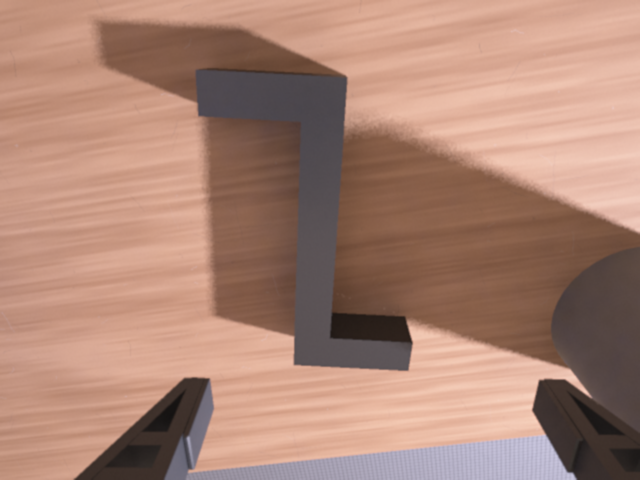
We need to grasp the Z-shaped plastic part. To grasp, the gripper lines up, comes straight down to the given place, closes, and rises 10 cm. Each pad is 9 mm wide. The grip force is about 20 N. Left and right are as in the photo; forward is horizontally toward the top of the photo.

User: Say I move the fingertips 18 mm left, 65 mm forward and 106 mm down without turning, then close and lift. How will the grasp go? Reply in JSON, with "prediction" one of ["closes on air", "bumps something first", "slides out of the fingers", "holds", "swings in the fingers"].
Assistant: {"prediction": "bumps something first"}

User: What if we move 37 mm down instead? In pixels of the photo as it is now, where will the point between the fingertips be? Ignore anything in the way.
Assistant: [361, 309]

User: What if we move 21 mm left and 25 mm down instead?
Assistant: [291, 330]

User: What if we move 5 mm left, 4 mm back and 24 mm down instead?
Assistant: [346, 344]

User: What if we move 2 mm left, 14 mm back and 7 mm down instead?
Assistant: [360, 415]

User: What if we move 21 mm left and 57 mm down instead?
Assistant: [299, 277]

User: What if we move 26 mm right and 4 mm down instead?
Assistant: [478, 383]

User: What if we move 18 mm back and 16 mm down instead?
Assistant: [364, 403]

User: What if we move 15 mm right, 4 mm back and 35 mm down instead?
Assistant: [409, 324]
